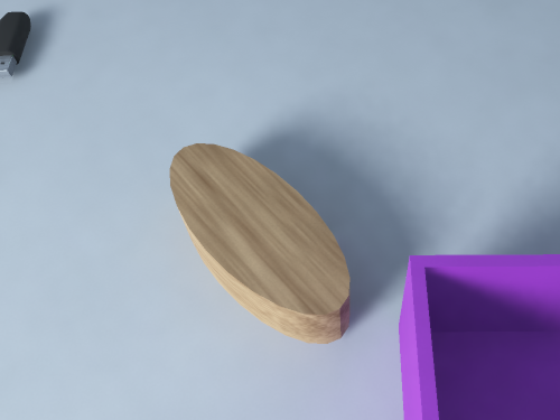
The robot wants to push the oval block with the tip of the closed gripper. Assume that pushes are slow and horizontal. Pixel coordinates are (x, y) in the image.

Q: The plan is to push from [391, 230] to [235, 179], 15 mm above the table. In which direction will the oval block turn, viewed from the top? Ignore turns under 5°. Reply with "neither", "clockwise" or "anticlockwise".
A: anticlockwise

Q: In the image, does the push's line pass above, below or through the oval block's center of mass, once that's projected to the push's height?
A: Above it

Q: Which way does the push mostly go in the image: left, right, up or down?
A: left
